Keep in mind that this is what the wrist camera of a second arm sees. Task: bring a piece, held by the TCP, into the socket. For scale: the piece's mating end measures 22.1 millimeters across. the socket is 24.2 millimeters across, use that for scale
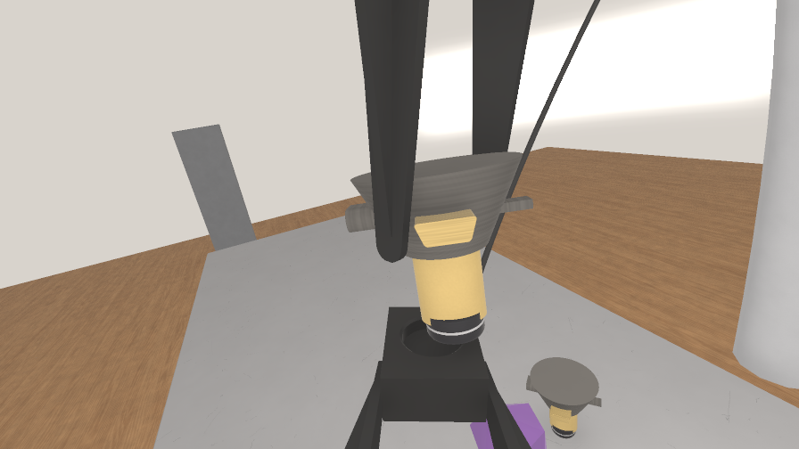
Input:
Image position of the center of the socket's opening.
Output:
(432, 334)
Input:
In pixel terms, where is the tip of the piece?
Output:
(455, 328)
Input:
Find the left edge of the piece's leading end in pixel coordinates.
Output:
(428, 330)
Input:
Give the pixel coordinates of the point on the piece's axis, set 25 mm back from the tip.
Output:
(447, 268)
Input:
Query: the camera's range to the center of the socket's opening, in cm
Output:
14.7 cm
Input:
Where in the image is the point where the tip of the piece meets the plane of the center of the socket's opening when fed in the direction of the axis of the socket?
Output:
(455, 338)
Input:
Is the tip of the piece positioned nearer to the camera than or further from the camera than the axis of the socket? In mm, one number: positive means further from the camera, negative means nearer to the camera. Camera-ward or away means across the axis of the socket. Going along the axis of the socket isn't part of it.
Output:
-2.0
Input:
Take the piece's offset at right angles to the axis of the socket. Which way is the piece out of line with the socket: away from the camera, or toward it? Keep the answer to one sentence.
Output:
It is out of line toward the camera.
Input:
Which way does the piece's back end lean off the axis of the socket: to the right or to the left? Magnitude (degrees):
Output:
Left, 8.0 degrees
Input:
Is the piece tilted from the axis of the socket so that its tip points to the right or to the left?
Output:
Right
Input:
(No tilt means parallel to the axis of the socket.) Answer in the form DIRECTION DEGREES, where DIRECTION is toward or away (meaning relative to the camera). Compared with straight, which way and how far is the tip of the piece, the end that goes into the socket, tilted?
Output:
toward 5.1
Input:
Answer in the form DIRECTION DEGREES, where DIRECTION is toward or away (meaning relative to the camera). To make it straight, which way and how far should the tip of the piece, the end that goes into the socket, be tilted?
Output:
away 5.1
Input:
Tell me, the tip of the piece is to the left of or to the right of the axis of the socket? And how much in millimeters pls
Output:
Right, 9.2 mm
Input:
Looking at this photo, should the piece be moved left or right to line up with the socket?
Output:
It should be moved left.
